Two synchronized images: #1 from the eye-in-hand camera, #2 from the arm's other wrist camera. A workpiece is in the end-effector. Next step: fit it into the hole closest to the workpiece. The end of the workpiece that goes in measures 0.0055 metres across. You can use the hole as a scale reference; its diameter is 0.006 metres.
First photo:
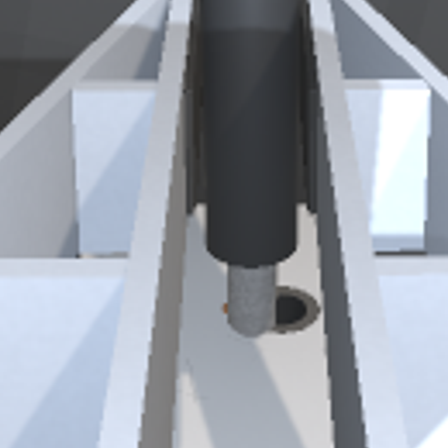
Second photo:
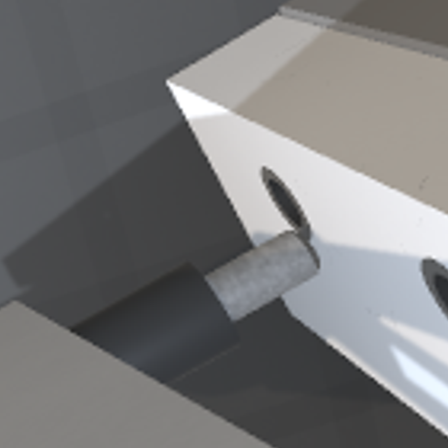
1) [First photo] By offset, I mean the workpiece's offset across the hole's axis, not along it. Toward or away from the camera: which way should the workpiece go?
Away from the camera
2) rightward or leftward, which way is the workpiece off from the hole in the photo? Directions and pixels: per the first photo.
leftward
